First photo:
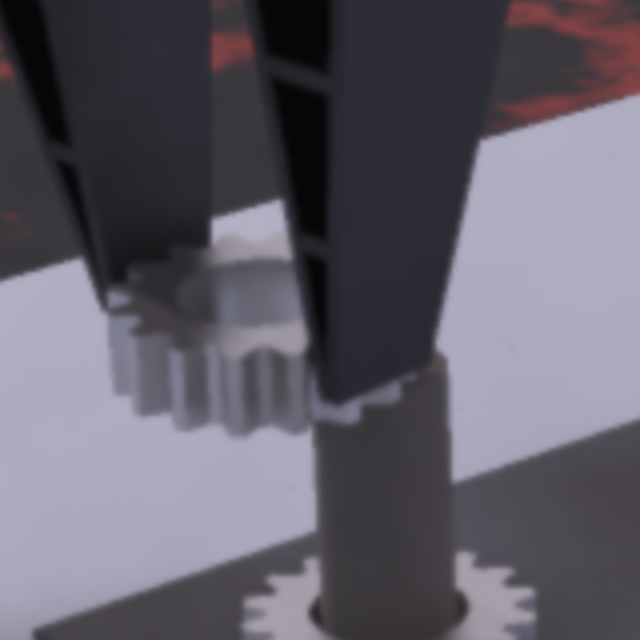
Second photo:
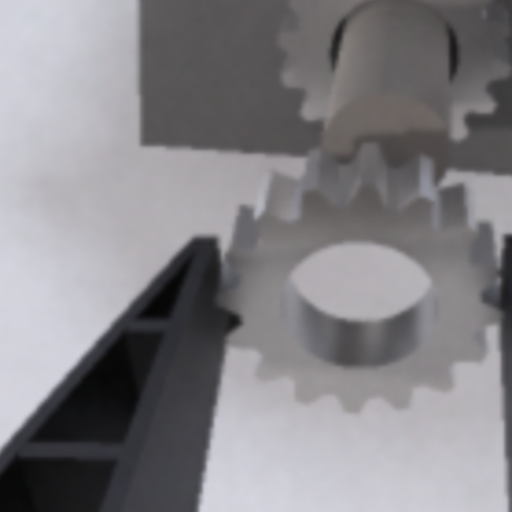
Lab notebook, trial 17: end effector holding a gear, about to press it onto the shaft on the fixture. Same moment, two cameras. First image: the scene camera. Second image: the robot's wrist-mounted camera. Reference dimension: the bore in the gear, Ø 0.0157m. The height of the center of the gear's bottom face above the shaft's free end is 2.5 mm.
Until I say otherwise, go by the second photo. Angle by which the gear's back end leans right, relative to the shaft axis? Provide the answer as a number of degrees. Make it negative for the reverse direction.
+2

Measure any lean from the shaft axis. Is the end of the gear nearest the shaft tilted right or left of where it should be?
left

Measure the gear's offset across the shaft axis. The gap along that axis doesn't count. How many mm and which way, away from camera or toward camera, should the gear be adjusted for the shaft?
12 mm toward the camera.

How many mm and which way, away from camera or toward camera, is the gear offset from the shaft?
12 mm away from the camera.

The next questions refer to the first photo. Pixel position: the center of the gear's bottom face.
(263, 371)

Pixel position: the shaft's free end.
(378, 366)

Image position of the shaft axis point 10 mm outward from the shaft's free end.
(374, 268)

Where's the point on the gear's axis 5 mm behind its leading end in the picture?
(261, 322)

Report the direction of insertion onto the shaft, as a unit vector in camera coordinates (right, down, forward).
[0.03, 0.94, 0.34]

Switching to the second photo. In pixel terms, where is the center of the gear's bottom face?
(361, 262)

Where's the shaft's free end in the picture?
(386, 151)

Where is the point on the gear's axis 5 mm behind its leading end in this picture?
(360, 289)

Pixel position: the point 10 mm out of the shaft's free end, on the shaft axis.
(382, 200)

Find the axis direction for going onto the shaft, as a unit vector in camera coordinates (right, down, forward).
[0.00, -0.60, 0.80]

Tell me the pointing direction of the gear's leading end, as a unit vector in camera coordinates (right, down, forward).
[-0.03, -0.61, 0.79]

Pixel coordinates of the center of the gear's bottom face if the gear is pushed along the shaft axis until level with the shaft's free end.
(363, 249)

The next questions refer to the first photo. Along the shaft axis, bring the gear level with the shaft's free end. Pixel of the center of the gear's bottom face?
(265, 395)
